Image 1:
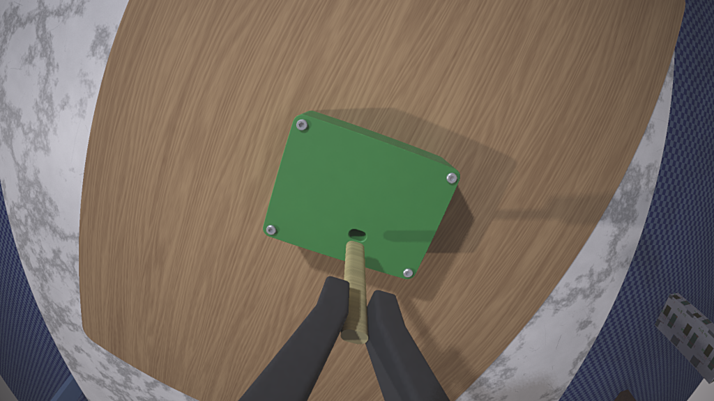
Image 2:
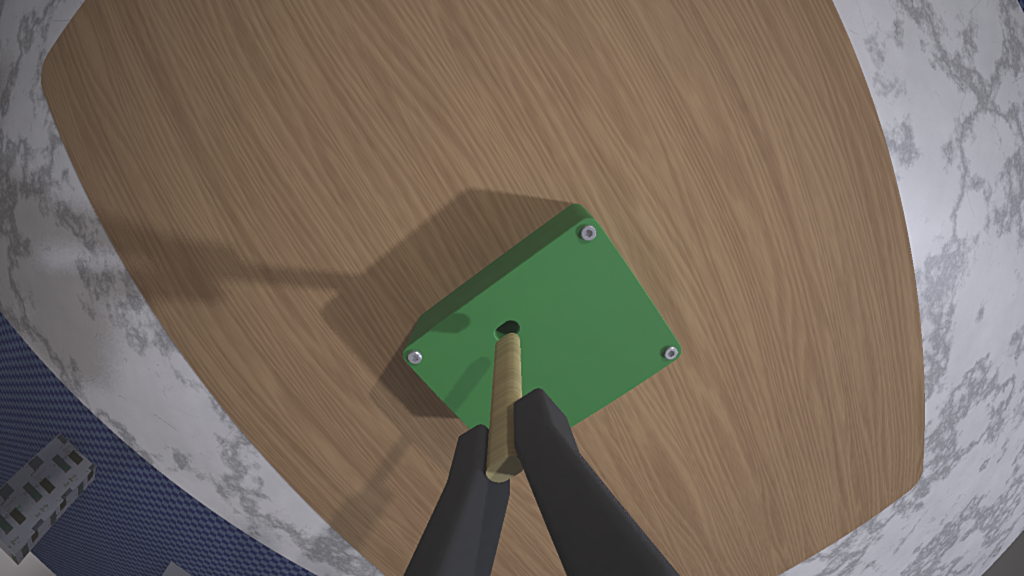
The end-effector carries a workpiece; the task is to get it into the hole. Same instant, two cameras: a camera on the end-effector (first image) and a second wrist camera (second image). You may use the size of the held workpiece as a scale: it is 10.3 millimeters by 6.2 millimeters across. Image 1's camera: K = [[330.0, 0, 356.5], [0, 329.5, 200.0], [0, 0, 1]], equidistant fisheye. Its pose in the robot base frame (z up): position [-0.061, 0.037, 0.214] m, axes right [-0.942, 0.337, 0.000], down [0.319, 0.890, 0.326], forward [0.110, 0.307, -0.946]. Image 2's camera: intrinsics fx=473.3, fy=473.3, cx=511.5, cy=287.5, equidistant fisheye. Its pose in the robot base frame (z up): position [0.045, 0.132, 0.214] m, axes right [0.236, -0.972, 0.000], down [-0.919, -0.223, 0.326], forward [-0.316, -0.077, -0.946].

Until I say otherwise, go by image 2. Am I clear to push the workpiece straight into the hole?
Not yet. Shift the workpiece 1.3 mm away from the viewer. Then push it straight in.
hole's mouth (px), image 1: (357, 235)
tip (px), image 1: (355, 247)
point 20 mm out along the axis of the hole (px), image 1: (357, 251)
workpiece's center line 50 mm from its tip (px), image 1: (354, 300)
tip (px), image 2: (507, 343)
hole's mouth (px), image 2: (506, 330)
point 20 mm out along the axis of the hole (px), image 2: (506, 352)
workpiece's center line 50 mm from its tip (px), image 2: (506, 418)
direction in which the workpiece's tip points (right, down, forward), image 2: [0.00, -0.33, 0.95]
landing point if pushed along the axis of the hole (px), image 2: (507, 328)
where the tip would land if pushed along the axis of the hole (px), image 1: (355, 235)
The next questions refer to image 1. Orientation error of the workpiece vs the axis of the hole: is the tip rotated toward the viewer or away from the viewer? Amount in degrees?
0.0°
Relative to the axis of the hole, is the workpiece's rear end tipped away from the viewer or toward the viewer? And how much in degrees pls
0.0°
